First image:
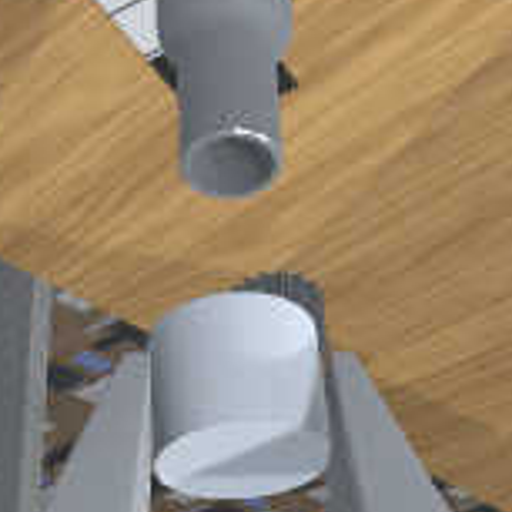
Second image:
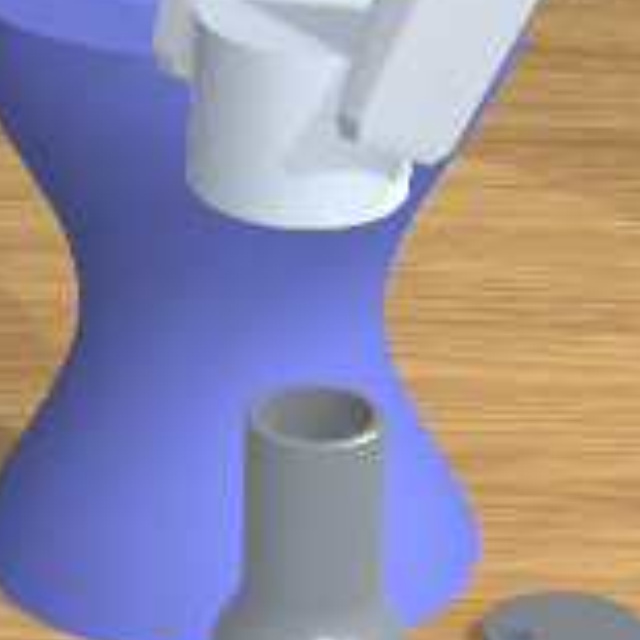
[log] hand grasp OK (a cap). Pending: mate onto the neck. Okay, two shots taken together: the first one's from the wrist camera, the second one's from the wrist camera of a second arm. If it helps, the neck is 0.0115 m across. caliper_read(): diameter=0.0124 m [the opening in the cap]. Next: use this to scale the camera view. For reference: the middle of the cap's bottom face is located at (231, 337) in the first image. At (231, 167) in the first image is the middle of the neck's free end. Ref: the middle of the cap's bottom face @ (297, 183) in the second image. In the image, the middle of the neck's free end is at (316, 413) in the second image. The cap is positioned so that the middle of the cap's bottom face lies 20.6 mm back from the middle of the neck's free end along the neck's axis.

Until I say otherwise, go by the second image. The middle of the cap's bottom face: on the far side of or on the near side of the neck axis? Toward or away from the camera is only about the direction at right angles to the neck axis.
Near side
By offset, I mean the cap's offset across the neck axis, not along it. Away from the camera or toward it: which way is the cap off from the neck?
toward
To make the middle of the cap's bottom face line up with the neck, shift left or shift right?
Right
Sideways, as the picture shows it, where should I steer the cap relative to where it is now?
Further right
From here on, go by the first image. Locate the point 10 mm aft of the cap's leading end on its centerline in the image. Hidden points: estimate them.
(240, 424)
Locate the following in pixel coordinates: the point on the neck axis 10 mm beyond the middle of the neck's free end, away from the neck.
(234, 240)
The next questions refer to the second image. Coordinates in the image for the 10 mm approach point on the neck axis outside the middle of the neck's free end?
(320, 301)
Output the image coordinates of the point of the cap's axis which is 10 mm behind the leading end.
(305, 63)
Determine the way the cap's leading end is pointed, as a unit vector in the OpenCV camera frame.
[-0.07, 0.87, 0.49]
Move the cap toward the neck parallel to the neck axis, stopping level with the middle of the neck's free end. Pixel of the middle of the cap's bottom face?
(290, 419)
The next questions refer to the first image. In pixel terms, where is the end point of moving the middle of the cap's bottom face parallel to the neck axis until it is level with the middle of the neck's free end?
(225, 180)
